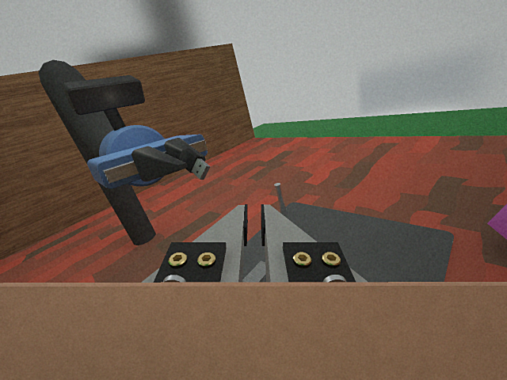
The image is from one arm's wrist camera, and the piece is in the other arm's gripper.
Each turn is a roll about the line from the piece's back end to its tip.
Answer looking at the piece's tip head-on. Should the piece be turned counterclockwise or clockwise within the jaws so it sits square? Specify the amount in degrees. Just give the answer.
counterclockwise, 29 degrees
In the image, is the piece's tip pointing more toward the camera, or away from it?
toward
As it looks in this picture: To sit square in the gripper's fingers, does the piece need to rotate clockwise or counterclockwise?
counterclockwise
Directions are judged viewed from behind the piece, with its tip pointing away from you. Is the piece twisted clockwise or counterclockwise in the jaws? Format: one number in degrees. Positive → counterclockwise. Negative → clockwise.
29
